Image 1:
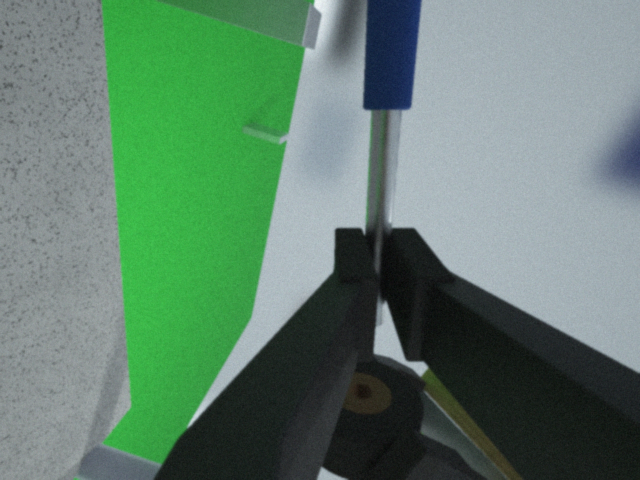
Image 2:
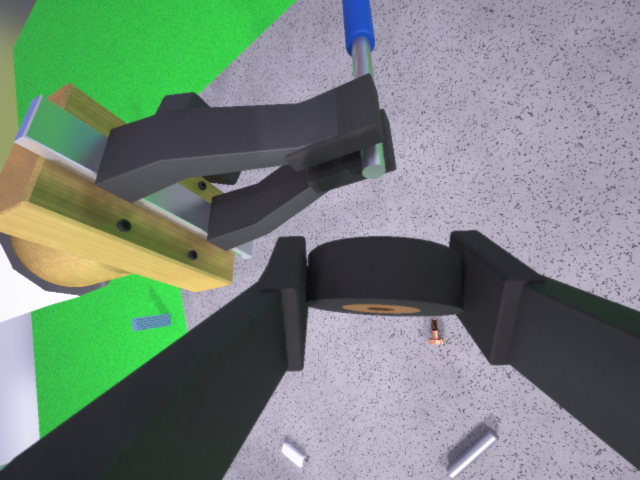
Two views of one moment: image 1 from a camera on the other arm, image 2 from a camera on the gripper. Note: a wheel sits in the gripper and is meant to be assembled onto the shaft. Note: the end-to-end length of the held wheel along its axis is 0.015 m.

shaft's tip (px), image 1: (372, 319)
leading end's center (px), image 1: (361, 391)
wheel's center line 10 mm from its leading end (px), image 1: (357, 415)
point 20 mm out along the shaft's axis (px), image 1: (368, 369)
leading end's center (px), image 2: (381, 258)
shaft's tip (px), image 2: (373, 171)
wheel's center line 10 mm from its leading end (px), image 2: (380, 292)
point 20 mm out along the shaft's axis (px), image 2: (379, 227)
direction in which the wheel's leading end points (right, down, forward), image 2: [0.06, -0.96, 0.27]
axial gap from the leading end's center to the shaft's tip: 29 mm
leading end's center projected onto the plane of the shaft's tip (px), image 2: (372, 176)
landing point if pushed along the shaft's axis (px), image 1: (365, 322)
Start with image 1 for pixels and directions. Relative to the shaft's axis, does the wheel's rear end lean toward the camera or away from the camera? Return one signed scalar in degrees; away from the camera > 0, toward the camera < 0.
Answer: -9
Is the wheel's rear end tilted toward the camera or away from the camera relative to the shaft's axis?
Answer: toward
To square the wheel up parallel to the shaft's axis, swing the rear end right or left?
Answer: right
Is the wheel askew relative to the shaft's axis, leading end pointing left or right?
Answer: right
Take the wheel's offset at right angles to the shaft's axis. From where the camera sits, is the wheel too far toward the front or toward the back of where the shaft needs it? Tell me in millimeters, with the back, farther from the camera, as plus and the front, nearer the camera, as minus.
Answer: -1 mm
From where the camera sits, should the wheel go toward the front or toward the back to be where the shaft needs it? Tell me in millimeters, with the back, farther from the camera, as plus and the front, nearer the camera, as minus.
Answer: +1 mm
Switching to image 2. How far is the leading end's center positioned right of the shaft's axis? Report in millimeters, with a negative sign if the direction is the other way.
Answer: 0
